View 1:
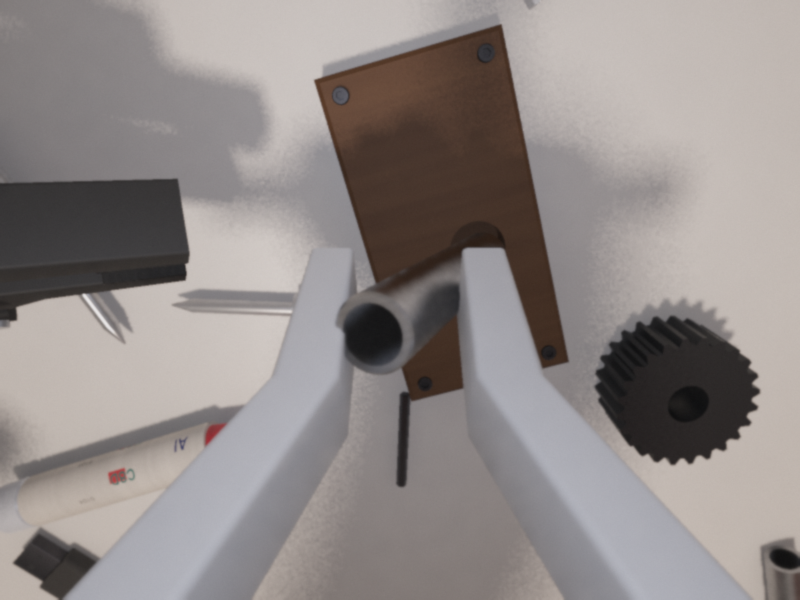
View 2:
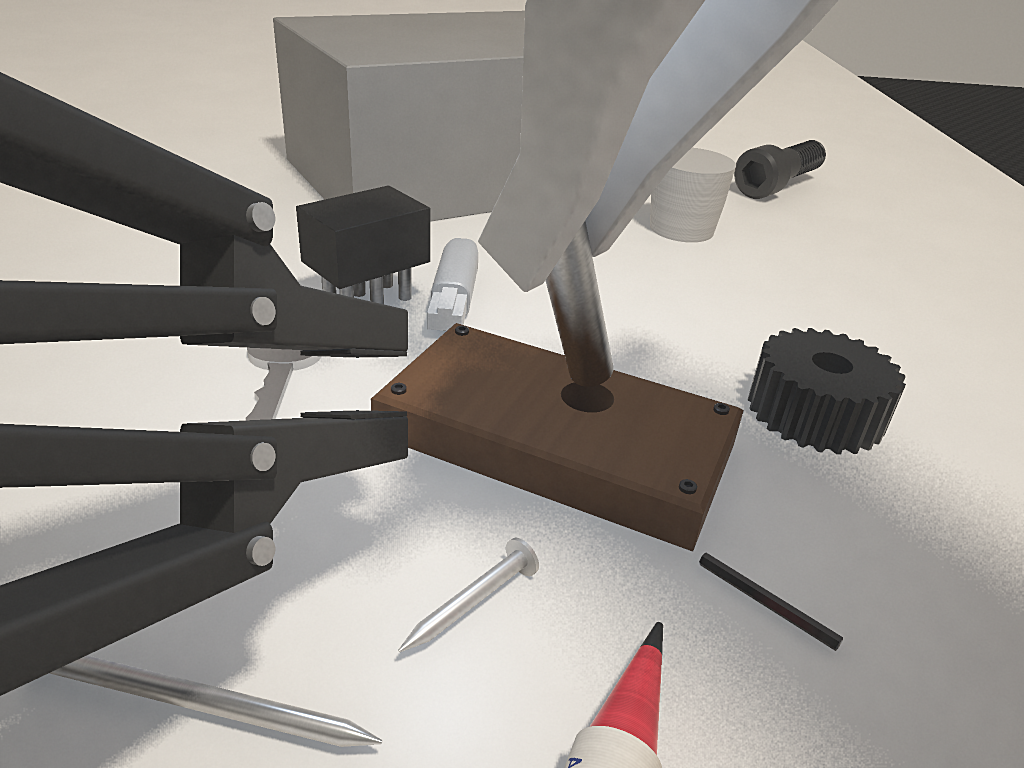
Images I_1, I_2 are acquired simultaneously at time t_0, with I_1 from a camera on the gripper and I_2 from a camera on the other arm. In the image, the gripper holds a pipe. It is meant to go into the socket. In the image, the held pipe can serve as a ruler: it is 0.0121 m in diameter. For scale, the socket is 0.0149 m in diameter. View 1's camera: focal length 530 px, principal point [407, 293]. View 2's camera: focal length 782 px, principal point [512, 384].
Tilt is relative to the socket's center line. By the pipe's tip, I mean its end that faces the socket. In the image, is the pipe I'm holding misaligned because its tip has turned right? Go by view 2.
Yes

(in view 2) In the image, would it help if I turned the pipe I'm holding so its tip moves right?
No

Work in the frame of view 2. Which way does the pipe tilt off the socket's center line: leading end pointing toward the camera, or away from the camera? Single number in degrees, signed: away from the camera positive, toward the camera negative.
17

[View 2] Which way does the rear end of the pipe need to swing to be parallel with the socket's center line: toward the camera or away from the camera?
Away

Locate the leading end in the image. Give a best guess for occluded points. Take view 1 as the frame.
[482, 256]

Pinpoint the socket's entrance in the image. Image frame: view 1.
[477, 248]

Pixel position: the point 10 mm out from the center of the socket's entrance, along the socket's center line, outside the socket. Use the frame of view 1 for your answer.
[483, 257]

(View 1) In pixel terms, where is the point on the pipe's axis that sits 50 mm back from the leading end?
[413, 305]

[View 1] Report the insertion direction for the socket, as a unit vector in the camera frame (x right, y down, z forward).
[-0.01, -0.30, 0.95]

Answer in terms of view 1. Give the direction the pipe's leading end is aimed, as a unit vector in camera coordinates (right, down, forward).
[0.36, -0.23, 0.91]

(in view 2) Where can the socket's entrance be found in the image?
[587, 396]

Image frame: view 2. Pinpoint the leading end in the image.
[591, 369]

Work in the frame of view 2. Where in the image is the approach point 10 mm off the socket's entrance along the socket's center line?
[591, 366]

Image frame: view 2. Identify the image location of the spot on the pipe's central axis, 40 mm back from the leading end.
[566, 257]

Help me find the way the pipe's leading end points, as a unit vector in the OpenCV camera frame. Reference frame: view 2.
[0.22, 0.64, 0.73]

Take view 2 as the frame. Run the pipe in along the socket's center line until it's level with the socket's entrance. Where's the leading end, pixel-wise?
[587, 396]

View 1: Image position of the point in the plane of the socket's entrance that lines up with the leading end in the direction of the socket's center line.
[477, 248]

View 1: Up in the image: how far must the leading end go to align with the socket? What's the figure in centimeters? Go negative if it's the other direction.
0.0

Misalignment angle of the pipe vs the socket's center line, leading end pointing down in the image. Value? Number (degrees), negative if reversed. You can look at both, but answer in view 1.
3
